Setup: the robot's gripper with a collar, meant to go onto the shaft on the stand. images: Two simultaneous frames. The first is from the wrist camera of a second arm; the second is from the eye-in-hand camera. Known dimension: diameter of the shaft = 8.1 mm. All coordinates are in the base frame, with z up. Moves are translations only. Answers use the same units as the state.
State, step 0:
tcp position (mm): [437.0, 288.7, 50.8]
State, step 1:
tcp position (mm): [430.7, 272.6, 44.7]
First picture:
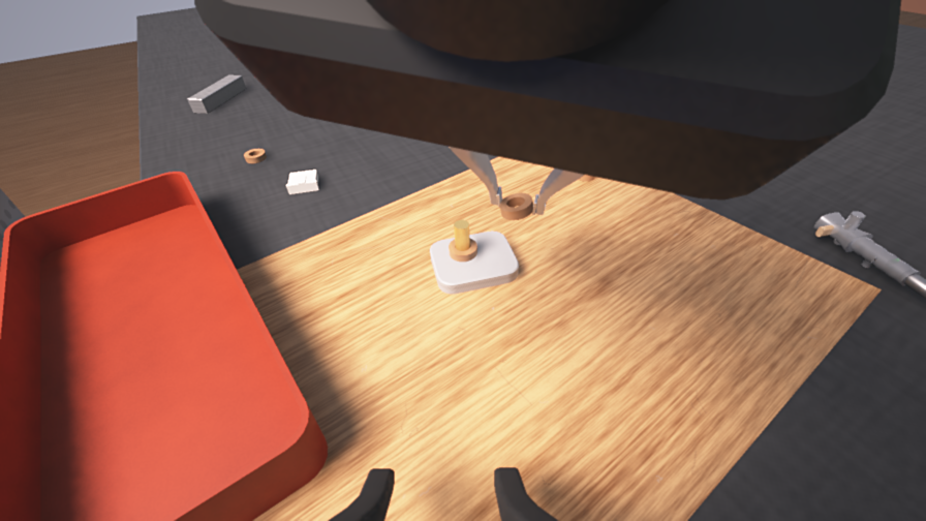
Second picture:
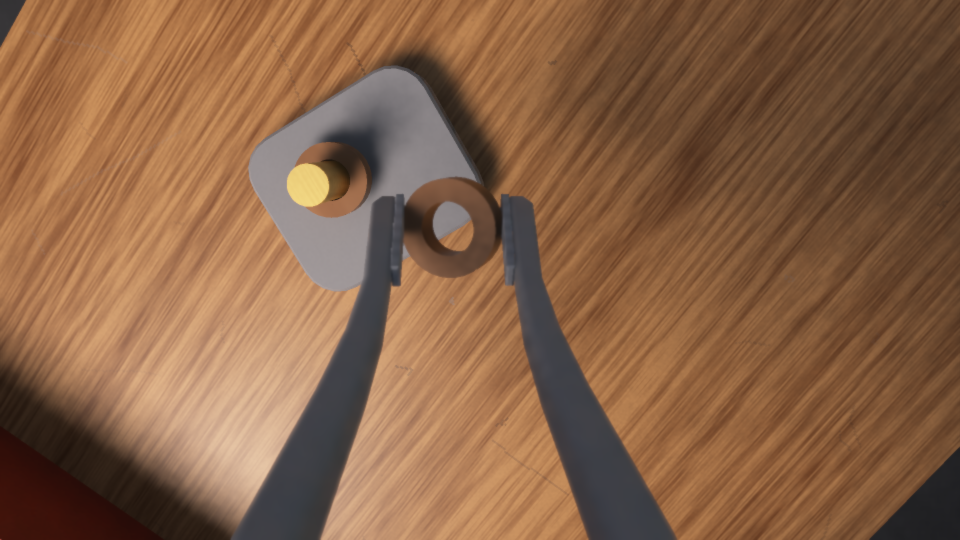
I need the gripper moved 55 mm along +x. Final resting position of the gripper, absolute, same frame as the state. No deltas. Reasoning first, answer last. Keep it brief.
Now at [430.7, 272.6, 44.7]
Move by [55.0, 0.0, 0.0]
x: 430.7 + 55.0 = 485.7
y: 272.6 + 0.0 = 272.6
z: 44.7 + 0.0 = 44.7
So: [485.7, 272.6, 44.7]
